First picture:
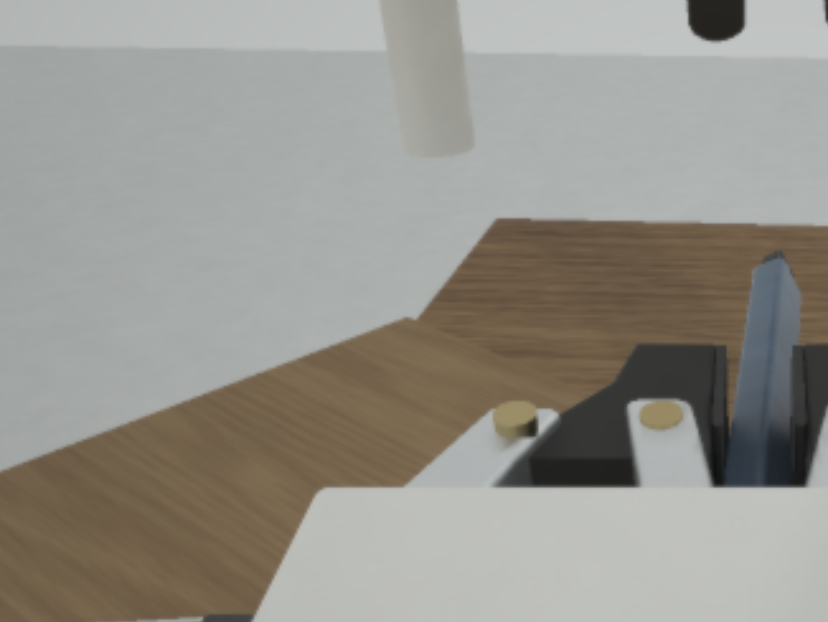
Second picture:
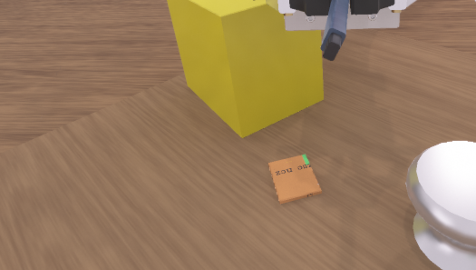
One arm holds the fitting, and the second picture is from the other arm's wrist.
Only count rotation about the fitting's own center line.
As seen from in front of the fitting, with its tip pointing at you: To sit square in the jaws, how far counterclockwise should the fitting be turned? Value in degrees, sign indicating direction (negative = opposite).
25.3
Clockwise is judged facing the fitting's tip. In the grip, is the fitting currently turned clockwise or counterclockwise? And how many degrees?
25.3 degrees clockwise
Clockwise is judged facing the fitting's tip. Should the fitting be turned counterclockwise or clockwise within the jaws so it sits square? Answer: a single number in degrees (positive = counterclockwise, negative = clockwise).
25.3
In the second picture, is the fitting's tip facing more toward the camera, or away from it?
toward
